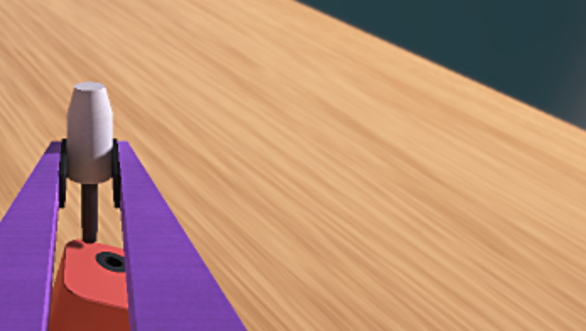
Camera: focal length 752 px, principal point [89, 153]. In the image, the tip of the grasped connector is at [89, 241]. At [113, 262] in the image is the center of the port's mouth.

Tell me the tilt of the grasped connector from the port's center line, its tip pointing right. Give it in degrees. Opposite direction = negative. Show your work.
Tip at [89, 241]
30 mm back along its center line: [89, 128]
If it were straight, that would be at [122, 133]
The difference has a component of 32.9 px left
At about 4.24 px/mm, that's 32.9 / 4.24 = 7.8 mm
Its top leans asin(7.8 / 30) = 15° that way, so its tip points right
=> 15
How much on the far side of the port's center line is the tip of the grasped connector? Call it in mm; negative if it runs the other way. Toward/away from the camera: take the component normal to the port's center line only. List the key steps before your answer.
Tip at [89, 241], port at [113, 262]
Gap along the axis ≈ 1.5 mm
Pushed straight in, it lands at [87, 246]
Its miss has a component of 6.9 px farther from the camera
Scale that way ≈ 1.92 px/mm
Offset = 6.9 / 1.92 = 3.6 mm
=> 3.6
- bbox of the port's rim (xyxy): [104, 256, 122, 267]
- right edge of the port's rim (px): [122, 264]
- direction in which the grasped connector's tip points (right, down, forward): [0.00, 0.93, 0.37]
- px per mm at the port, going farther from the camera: 2.0
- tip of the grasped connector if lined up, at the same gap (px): [115, 256]
